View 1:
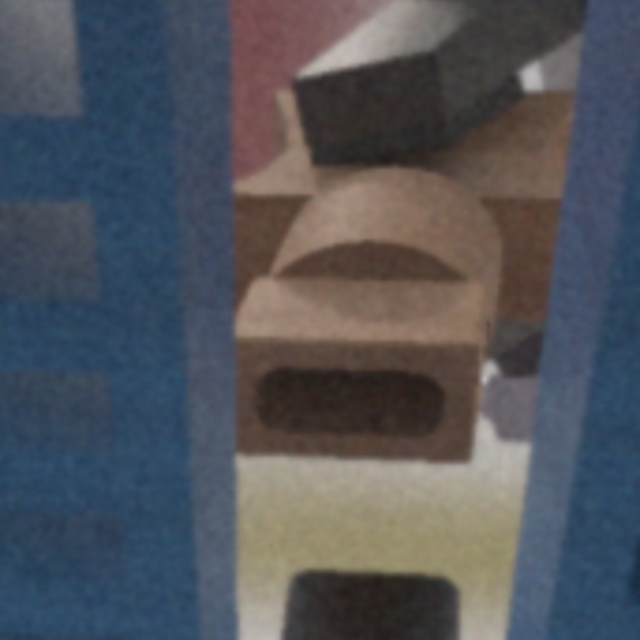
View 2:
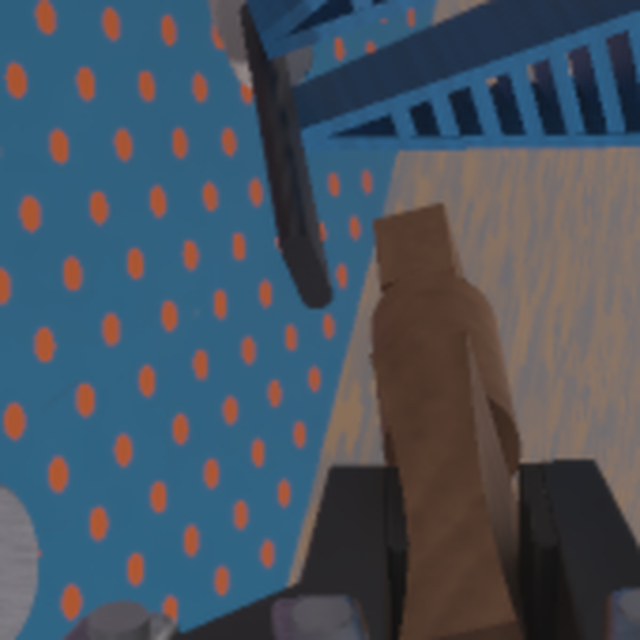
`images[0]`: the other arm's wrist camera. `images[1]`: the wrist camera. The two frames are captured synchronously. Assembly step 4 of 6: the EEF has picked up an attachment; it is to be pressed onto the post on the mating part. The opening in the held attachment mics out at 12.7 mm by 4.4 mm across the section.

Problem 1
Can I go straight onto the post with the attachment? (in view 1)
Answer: No. Swing the attachment's back end 5° left and 4° towards the camera, pivoting on its leading end. Move the attachment 3 mm right and 13 mm away from the camera. Then push it straight on.

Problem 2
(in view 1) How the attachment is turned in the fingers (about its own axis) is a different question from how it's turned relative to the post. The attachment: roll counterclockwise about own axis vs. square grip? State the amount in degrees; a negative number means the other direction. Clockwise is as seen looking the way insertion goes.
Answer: 13
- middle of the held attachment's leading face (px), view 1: x=349, y=403
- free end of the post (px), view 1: x=373, y=594
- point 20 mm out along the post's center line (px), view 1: x=381, y=455
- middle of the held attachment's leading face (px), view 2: x=424, y=265
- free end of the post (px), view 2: x=307, y=272
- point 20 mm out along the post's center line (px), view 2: x=330, y=399
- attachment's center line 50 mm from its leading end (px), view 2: x=476, y=612
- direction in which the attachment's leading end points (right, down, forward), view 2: [-0.07, -0.64, 0.76]
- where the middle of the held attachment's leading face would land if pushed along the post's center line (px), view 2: x=420, y=252
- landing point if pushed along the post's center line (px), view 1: x=347, y=419

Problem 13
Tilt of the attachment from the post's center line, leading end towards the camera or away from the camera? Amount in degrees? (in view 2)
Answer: away, 4°

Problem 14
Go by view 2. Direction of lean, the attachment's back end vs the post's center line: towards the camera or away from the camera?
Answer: towards

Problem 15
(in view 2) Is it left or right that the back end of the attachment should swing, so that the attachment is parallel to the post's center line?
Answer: right

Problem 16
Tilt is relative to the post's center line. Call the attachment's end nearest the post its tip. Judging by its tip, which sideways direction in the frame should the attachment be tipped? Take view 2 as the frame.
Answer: Left
